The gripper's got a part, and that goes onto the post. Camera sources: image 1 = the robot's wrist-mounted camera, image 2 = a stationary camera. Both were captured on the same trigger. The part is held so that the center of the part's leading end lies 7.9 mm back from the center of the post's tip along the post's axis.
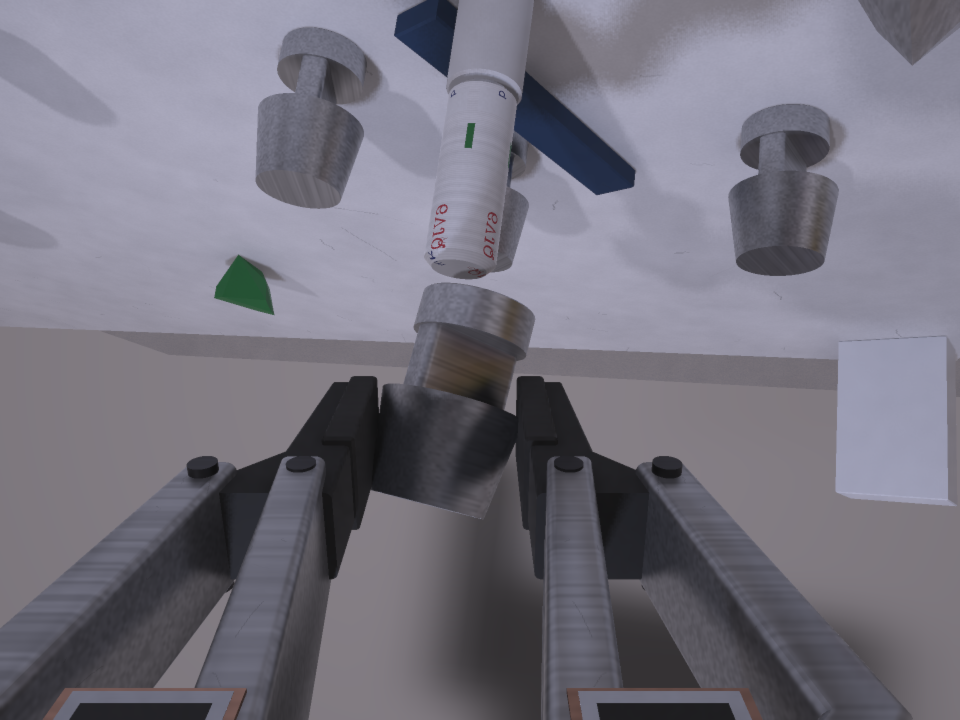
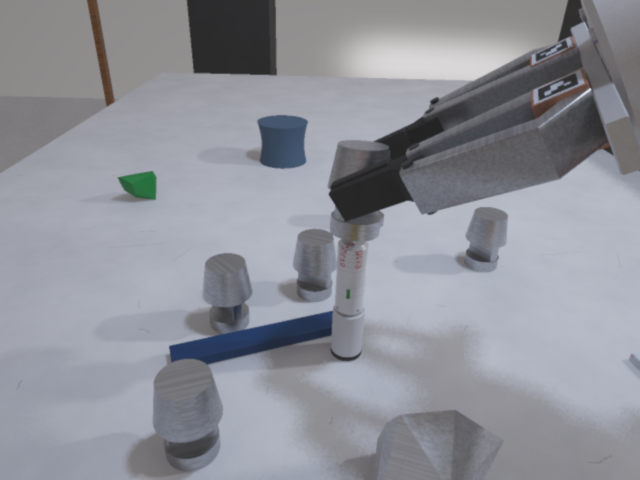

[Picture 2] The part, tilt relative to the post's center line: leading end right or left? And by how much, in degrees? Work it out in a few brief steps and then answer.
Leading end at [354, 232]
30 mm back along its center line: [360, 173]
If it were straight, that would be at [358, 175]
The difference has a component of 2.1 px right
At about 2.14 px/mm, that's 2.1 / 2.14 = 1.0 mm
Its rear end leans asin(1.0 / 30) = 2° that way, so its leading end points left
So: Left, 2°

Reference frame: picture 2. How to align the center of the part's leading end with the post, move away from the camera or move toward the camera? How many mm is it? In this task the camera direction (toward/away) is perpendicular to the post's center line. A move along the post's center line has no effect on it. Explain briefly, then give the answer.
Picture 2: leading end at [354, 232], post at [353, 240]
Picture 1: leading end at [479, 305], post at [458, 269]
Let g be the gap along the axis, d the offset away from picture 2's camera, and s the offset to the right in picture 2
s ≈ 0.1 mm
In picture 2 it looks 4.2 mm out along the axis: 0.88 g + 0.48 d = 4.2
In picture 1 it looks 5.4 mm across the axis (right is positive): -0.95 d - 0.31 s = 5.4
Solving: g = 7.9 mm, d = -5.7 mm
So: Away, 5.7 mm

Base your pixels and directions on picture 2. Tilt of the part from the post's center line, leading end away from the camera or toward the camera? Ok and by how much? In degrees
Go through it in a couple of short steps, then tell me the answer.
If it were straight, the part would be seen about 62° from end-on
It's seen about 69° from end-on
Its rear end leans 69 - 62 = 7° away from the camera, so its leading end points toward the camera
So: Toward, 7°
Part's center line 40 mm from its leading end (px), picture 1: [431, 488]
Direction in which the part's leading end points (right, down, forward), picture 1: [0.25, -0.95, 0.21]
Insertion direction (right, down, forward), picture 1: [0.13, -0.97, 0.21]
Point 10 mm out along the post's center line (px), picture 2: [354, 223]
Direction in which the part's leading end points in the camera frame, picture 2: [-0.07, 0.92, 0.38]
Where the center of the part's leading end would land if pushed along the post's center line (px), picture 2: [353, 246]
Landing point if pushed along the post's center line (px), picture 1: [484, 270]
